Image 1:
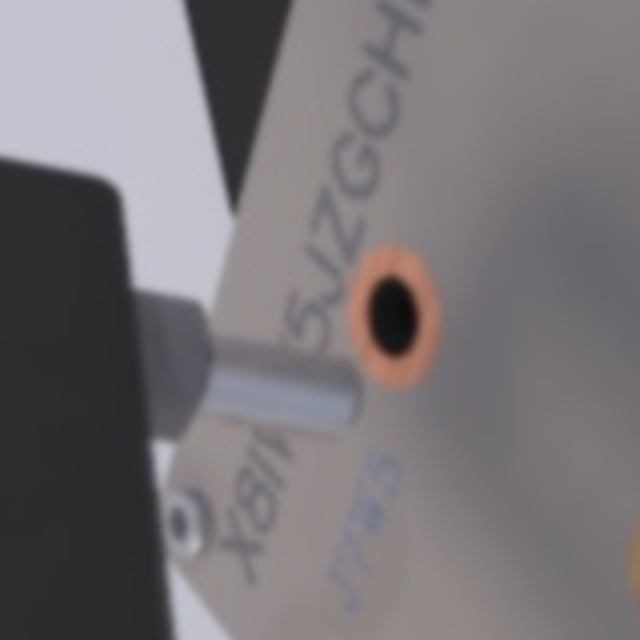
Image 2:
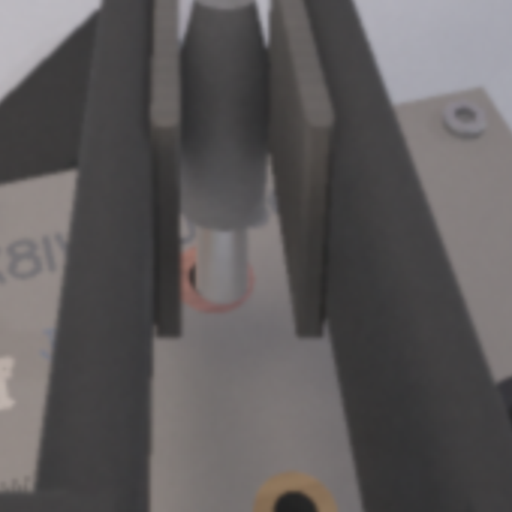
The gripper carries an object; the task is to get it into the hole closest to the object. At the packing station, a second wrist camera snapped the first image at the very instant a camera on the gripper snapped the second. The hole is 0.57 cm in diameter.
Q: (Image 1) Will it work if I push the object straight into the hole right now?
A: No. Swing the object's rear end 13.9° down in the image and 12.9° toward the camera, pivoting on its tip. Shift the object 5.2 mm up in the image and 5.1 mm away from the camera. Then slide it straight in.
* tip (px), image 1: (349, 401)
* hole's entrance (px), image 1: (393, 316)
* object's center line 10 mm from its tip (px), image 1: (198, 373)
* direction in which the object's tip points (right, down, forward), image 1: [0.97, 0.18, 0.16]
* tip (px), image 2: (221, 292)
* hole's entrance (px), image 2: (213, 277)
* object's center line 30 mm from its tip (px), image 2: (224, 39)
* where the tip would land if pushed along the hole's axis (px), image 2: (219, 333)
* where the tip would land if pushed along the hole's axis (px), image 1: (450, 392)
